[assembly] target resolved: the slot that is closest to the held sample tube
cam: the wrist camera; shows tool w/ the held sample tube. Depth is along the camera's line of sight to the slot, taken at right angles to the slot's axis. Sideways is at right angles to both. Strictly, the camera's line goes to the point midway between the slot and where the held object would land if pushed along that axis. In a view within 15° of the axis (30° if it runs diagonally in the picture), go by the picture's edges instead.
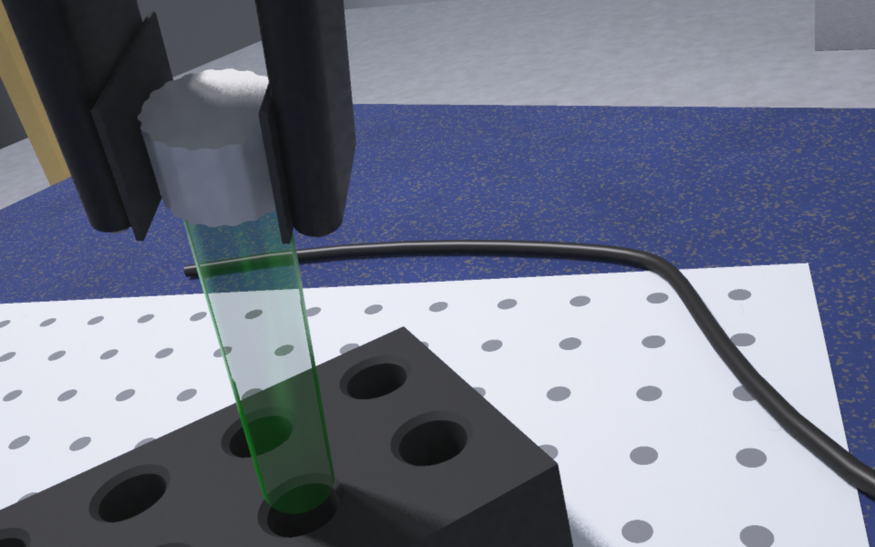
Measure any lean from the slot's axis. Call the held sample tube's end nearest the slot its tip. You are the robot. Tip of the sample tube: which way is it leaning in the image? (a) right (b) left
b
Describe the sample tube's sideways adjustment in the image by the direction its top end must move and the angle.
Left, 4°
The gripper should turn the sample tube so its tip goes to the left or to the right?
So the tip goes to the right.
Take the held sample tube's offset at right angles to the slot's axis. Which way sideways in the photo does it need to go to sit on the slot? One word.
left
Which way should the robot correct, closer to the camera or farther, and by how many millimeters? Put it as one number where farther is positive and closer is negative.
+0.6 mm
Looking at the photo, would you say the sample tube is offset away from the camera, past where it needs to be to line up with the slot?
No
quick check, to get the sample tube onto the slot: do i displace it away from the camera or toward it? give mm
away from the camera, 0.6 mm
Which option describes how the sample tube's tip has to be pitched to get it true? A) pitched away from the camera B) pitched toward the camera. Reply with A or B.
B
